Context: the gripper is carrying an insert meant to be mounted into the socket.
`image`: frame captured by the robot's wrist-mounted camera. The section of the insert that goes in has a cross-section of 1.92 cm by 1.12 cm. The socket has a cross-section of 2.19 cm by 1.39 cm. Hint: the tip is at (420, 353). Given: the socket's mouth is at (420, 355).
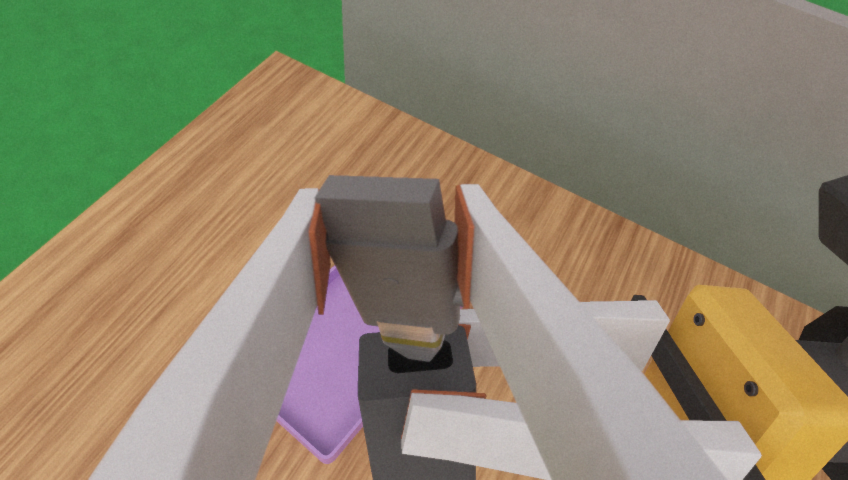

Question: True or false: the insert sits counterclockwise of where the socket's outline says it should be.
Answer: False.

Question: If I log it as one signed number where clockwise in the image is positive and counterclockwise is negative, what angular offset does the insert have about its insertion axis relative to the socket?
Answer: 21°

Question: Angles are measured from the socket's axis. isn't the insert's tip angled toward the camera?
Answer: no

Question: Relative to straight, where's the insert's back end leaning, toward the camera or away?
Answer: It's leaning toward the camera.

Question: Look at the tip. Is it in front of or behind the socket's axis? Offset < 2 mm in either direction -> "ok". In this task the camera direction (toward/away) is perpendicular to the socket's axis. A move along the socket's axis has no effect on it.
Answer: In front

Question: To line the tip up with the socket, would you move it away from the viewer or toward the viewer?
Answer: Away

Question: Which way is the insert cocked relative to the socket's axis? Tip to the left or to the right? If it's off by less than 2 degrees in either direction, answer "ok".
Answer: Right

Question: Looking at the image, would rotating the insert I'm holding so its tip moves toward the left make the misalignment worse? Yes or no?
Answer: No

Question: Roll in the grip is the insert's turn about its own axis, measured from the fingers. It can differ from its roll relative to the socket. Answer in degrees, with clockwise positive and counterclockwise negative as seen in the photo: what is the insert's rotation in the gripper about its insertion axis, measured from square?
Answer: +20°

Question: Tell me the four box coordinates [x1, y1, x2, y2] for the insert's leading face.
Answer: [405, 346, 434, 362]

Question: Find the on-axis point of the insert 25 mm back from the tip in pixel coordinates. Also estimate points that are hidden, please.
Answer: (406, 303)

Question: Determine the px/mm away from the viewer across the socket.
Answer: 2.1

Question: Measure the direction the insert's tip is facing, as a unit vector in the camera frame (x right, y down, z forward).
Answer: [0.16, 0.73, 0.66]

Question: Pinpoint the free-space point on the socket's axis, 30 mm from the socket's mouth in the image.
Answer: (414, 287)

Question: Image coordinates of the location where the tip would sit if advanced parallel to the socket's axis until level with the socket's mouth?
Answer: (421, 366)

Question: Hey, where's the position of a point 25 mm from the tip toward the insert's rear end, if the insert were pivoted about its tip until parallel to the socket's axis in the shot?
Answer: (415, 294)
